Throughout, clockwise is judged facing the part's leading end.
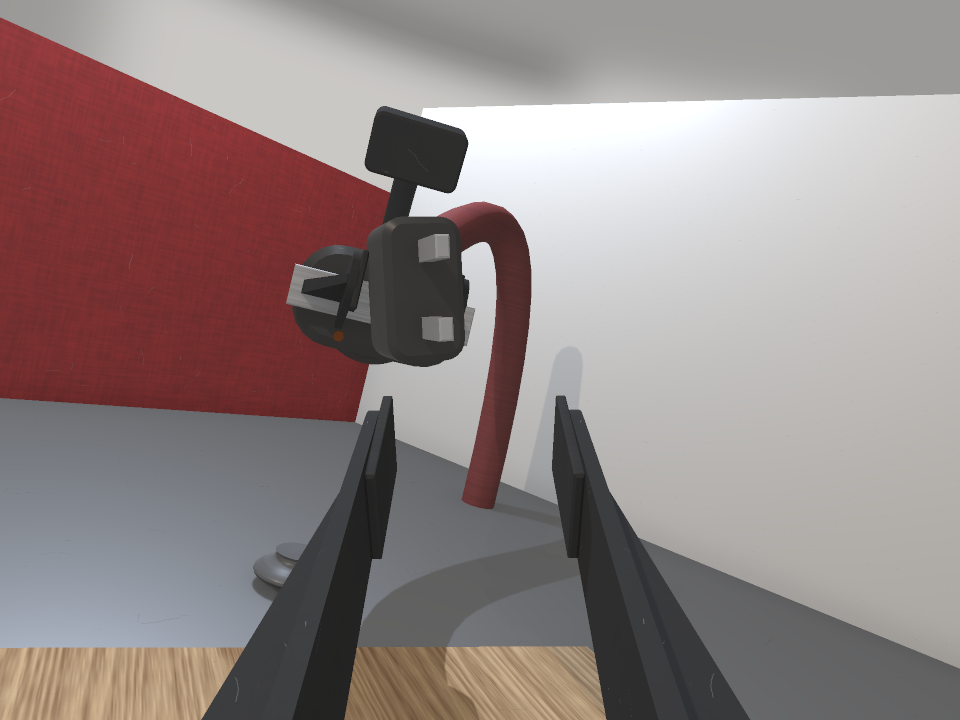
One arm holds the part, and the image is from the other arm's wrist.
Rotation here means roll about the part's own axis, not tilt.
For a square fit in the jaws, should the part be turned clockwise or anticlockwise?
clockwise
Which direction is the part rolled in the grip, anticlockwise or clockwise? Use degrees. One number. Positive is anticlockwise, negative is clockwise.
16.4
